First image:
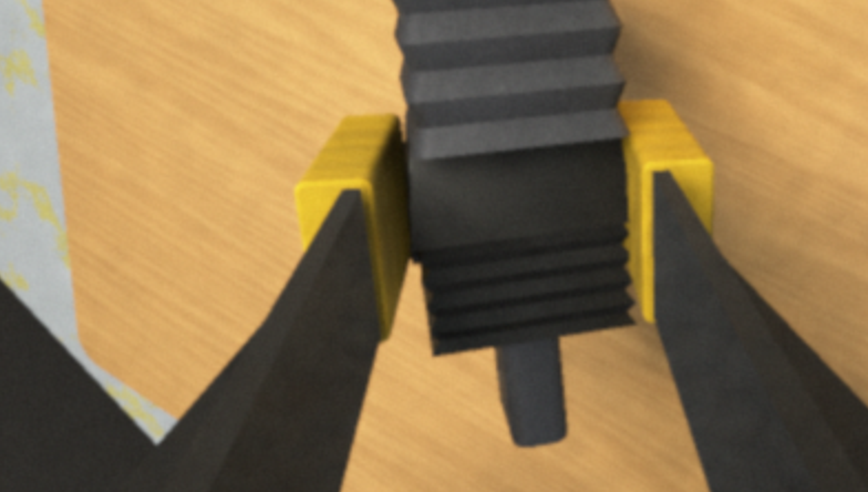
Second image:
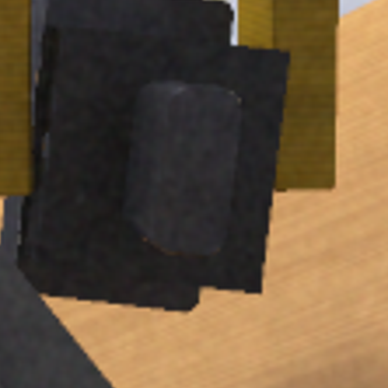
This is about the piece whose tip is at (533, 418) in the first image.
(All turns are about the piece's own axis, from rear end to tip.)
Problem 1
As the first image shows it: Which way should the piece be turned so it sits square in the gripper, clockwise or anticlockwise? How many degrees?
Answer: Clockwise, 8°
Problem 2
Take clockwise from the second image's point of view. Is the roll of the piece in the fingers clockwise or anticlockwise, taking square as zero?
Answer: Clockwise
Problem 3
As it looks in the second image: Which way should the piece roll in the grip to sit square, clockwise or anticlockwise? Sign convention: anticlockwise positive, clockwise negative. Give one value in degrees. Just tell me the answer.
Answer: 8
